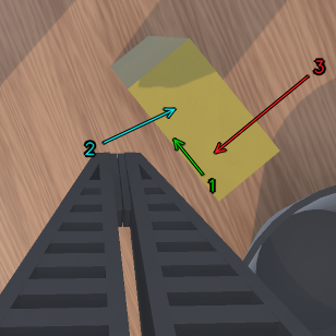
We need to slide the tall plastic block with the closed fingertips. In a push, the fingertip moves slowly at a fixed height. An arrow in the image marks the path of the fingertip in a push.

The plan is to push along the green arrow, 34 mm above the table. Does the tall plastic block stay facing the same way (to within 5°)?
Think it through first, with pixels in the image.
The push goes from [202, 174] to [174, 139].
In the image, it goes mostly up.
The center of mass is at [175, 98]. Projected to the push's height, it's at [167, 93].
The push's line passes left of the center of mass.
Pushing up, left of the center of mass, turns it clockwise.
Answer: No
